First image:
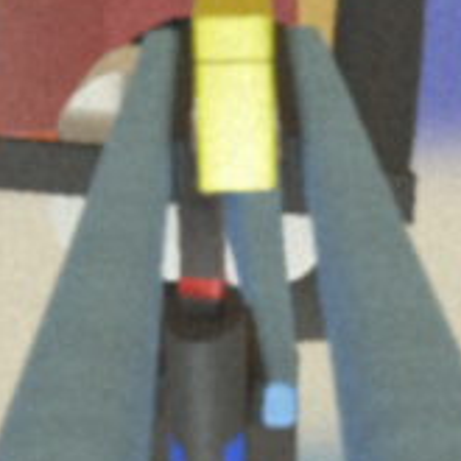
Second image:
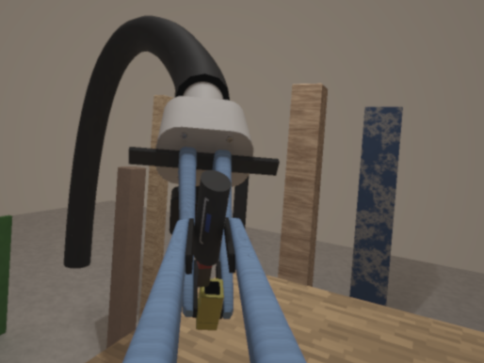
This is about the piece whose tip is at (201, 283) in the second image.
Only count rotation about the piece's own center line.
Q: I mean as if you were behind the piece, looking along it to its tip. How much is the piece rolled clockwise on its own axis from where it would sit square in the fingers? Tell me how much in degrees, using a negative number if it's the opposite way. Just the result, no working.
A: -12.4
